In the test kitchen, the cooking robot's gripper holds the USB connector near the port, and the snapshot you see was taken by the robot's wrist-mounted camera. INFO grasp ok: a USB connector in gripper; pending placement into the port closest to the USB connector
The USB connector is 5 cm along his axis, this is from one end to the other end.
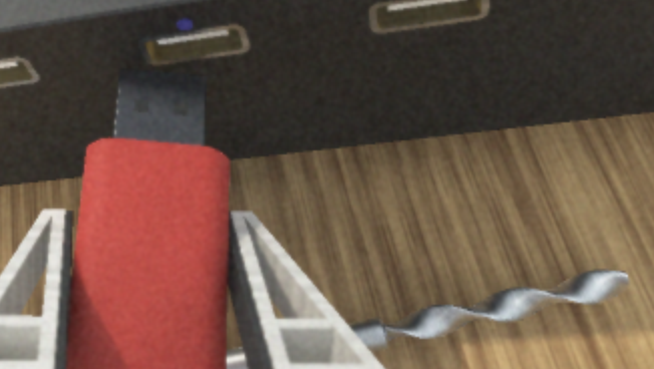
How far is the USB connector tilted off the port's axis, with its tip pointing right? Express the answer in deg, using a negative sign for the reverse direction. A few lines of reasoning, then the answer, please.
Tip at (162, 79)
30 mm back along its center line: (147, 296)
If it were straight, that would be at (167, 296)
The difference has a component of 19.3 px left
At about 8.4 px/mm, that's 19.3 / 8.4 = 2.3 mm
Its rear end leans asin(2.3 / 30) = 4° that way, so its tip points right
=> +4

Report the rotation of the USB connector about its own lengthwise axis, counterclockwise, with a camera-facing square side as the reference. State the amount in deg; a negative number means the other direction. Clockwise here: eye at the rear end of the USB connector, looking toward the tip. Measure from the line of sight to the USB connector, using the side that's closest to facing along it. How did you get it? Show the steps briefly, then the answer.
Across its tip, its midline runs from (119, 75) to (205, 83)
Square to the camera, that would run from (119, 75) to (205, 82)
So it's rolled about 2° clockwise
=> -2

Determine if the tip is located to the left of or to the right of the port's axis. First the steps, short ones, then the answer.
Tip at (162, 79), port at (194, 45)
Gap along the axis ≈ 2.3 mm
Pushed straight in, it lands at (162, 65)
Its miss has a component of 32.6 px left
Scale that way ≈ 7.27 px/mm
Offset = 32.6 / 7.27 = 4.5 mm
=> Left

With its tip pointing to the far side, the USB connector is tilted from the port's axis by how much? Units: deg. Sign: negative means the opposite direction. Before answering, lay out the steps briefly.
If it were straight, the USB connector would be seen about 59° from end-on
It's seen about 60° from end-on
Its rear end leans 60 - 59 = 1° to the far side, so its tip points to the near side
=> -1

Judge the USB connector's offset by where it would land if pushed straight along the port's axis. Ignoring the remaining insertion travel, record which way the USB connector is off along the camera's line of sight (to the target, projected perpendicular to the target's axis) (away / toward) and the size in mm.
Away, 4.8 mm

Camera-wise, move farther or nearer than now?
Nearer

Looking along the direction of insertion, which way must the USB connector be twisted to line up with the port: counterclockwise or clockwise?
counterclockwise

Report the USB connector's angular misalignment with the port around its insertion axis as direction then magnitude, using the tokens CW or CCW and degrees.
CW 18
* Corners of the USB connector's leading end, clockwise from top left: (119, 66), (207, 74), (203, 90), (118, 83)
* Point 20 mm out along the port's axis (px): (200, 182)
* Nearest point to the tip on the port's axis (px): (194, 59)
